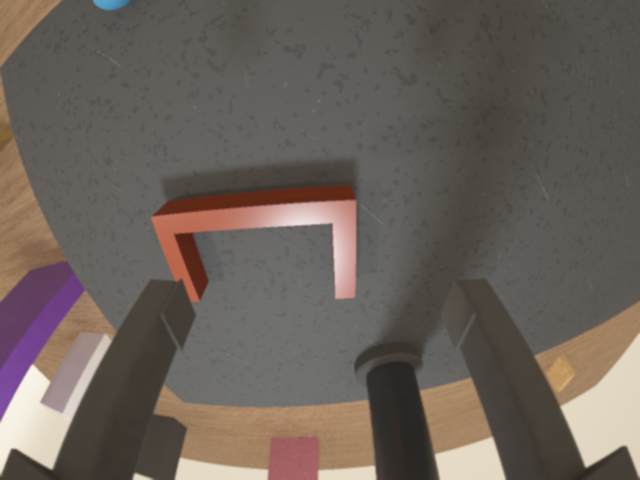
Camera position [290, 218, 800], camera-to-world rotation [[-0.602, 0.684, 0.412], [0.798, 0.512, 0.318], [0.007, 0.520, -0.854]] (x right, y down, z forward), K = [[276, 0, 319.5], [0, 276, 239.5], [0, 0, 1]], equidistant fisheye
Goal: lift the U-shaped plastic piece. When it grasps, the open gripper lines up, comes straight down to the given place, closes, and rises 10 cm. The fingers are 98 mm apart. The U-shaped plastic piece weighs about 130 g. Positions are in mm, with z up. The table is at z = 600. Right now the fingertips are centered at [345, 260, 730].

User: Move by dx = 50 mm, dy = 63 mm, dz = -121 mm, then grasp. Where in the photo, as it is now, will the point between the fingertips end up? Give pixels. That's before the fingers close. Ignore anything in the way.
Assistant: [341, 269]

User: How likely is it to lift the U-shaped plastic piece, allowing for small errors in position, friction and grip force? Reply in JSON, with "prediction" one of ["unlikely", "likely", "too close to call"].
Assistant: {"prediction": "likely"}

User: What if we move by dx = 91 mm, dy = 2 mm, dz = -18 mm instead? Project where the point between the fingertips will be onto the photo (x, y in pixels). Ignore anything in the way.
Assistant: [230, 365]

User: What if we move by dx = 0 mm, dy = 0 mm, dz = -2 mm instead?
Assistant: [318, 298]
